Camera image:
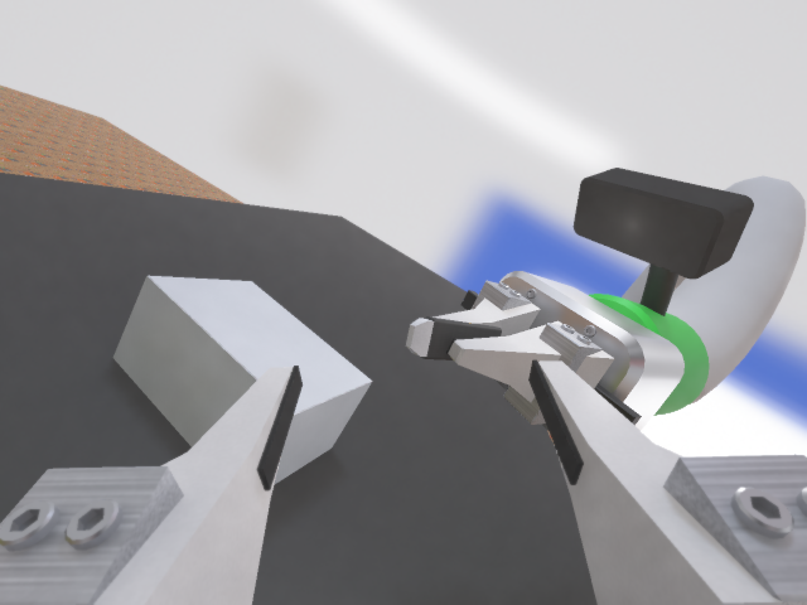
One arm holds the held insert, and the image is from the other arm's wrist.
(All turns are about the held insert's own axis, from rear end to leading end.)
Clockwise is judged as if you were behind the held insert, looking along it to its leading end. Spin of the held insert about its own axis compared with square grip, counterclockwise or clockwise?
Clockwise

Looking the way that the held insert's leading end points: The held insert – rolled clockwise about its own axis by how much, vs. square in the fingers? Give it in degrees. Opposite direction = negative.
19
